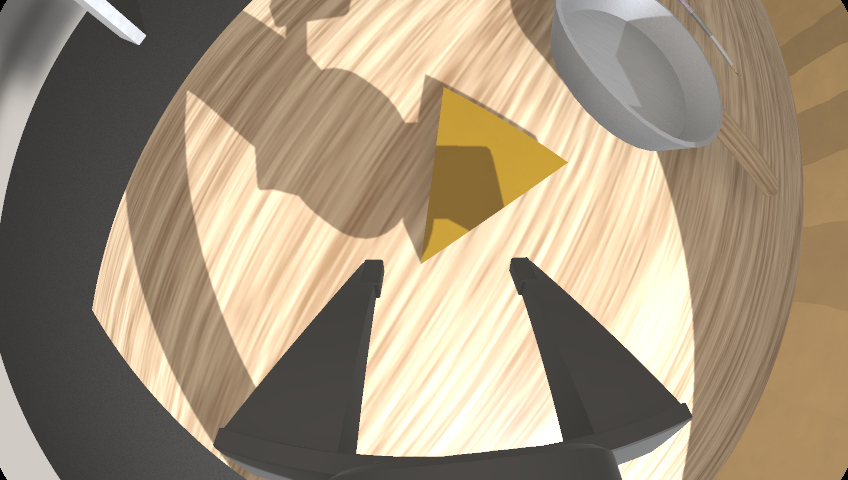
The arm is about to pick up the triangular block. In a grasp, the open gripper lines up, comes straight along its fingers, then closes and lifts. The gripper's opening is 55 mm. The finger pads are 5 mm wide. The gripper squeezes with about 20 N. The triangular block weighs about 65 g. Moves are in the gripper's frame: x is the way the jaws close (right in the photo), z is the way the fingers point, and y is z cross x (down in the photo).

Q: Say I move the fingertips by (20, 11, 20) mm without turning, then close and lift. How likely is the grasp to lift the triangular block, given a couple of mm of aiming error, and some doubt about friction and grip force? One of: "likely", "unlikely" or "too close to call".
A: unlikely
